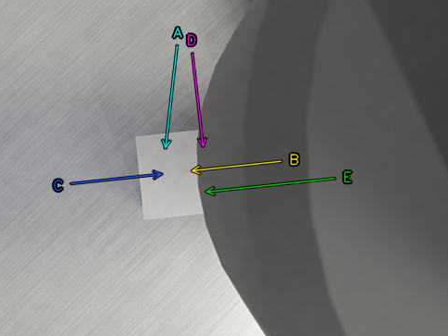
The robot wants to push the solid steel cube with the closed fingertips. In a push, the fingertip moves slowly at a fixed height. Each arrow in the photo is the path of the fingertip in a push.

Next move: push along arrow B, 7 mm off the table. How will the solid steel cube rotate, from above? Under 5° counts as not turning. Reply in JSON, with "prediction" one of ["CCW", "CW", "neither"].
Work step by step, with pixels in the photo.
The push goes from (281, 161) to (192, 170).
In the photo, it goes mostly left.
The center of mass is at (178, 172).
The push's line passes through the center of mass.
Pushing left, through the center of mass, slides it with almost no turn.
Answer: {"prediction": "neither"}
